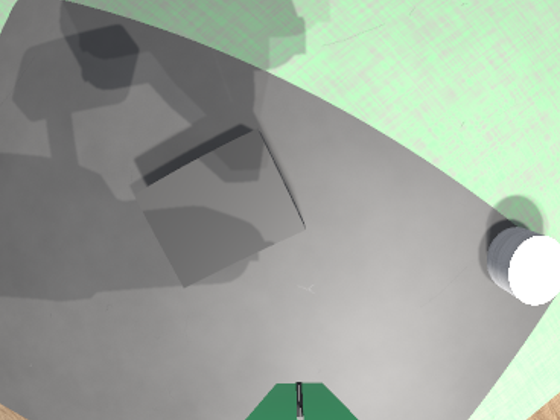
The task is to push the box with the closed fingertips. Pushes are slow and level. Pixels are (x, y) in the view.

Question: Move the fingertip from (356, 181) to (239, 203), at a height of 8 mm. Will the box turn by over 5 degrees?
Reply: No
